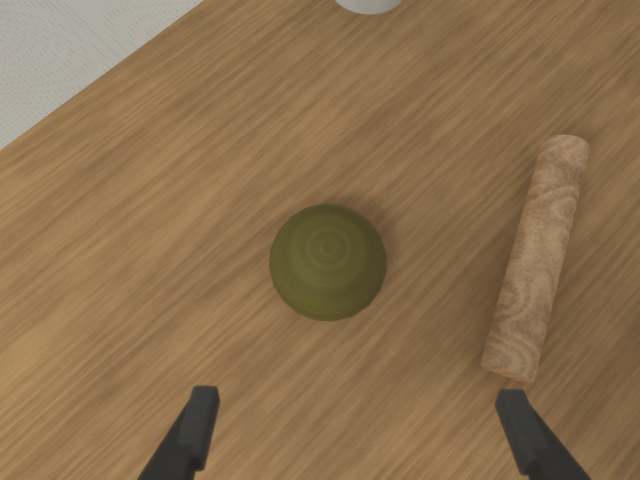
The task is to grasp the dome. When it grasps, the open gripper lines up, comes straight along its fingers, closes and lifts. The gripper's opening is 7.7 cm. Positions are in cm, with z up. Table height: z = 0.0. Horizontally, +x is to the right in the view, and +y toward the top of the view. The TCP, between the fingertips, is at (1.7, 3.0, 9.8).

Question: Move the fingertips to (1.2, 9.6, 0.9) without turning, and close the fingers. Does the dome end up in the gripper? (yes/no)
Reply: yes

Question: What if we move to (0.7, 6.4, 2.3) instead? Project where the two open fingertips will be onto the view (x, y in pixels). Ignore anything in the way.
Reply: (239, 303) and (403, 305)

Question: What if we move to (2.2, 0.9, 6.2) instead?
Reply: (253, 448) and (476, 451)
